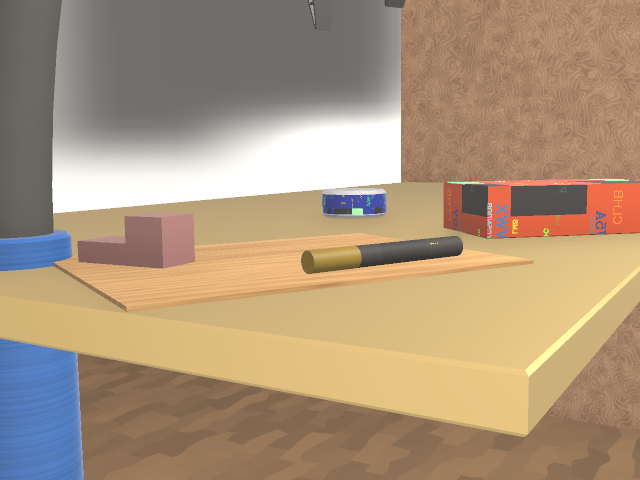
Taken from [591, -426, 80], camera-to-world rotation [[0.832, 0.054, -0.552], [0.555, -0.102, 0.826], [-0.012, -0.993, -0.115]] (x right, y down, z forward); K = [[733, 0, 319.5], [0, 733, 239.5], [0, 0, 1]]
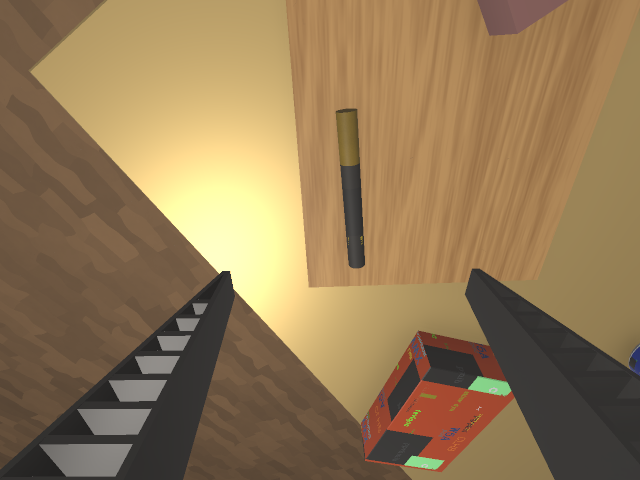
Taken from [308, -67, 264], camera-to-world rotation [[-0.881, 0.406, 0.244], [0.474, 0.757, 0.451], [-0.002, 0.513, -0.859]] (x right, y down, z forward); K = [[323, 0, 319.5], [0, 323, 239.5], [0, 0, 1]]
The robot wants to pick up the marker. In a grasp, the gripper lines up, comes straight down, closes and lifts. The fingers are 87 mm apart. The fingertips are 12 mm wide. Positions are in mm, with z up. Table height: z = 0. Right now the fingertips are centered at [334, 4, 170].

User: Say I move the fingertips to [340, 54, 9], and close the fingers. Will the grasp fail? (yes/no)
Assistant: no

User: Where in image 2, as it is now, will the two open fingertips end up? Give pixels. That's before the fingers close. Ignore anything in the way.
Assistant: [303, 209] and [403, 208]

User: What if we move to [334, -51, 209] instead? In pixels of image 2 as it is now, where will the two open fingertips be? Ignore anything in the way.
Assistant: [6, 209] and [471, 204]
